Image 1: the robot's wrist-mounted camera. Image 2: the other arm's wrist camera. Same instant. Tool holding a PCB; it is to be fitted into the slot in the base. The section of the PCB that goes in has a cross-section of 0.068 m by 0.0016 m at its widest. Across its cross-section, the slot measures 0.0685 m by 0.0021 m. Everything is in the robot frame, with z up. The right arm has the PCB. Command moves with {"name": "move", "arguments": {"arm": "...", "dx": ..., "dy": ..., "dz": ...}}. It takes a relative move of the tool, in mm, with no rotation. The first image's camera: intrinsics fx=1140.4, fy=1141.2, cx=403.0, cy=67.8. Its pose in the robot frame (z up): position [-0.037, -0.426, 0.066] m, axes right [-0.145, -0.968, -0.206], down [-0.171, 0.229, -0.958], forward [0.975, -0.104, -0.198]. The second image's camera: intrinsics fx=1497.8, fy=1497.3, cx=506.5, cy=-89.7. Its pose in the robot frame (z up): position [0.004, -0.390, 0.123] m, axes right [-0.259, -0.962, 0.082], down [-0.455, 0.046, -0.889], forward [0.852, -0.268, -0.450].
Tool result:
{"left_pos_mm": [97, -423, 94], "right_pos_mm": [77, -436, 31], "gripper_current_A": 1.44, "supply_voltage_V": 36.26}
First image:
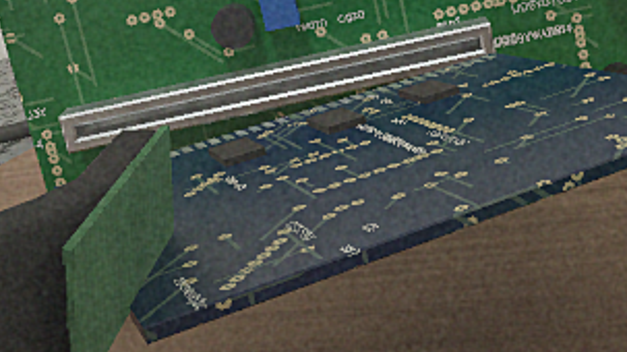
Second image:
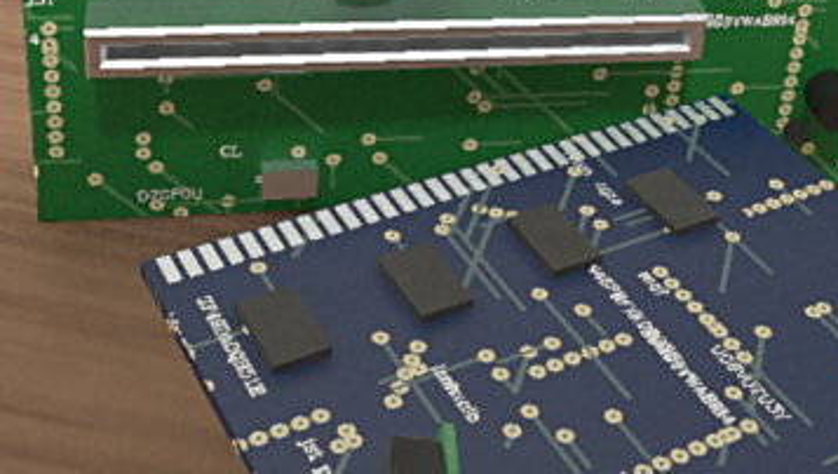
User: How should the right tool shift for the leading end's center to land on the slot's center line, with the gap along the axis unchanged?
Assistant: {"name": "move", "arguments": {"arm": "right", "dx": 0, "dy": 3, "dz": 0}}
